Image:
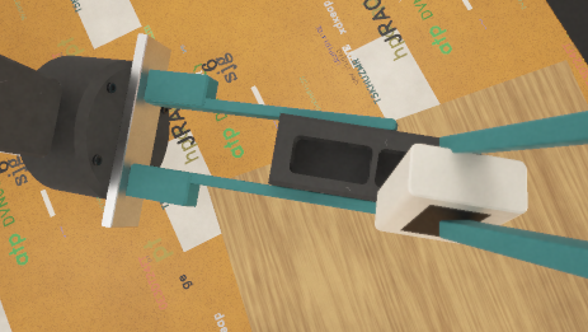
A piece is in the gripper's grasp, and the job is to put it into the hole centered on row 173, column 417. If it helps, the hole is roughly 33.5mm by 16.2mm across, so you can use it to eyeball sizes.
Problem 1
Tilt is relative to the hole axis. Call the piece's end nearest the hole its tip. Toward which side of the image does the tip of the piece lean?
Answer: Left
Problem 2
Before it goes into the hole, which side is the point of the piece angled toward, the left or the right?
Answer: It's angled toward the left.
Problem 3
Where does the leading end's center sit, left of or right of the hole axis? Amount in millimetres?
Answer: Left, 3 mm
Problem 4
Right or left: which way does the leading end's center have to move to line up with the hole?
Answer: Right
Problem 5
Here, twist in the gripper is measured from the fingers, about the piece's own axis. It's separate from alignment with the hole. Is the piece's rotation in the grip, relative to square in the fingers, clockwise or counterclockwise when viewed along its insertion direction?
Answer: Clockwise
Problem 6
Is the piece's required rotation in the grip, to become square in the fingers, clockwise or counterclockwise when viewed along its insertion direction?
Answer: Counterclockwise
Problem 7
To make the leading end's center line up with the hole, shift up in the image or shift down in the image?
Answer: Up
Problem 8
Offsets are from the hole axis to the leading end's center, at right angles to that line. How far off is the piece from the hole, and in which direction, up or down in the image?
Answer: 17 mm down
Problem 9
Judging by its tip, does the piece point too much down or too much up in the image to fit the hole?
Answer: down
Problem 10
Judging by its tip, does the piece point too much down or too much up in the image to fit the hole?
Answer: down
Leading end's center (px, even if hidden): (421, 216)
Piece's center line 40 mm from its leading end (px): (468, 178)
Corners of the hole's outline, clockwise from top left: (379, 147), (461, 160), (455, 199), (373, 186)
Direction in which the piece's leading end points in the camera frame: [-0.10, 0.34, 0.93]
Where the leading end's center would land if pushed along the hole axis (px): (409, 214)
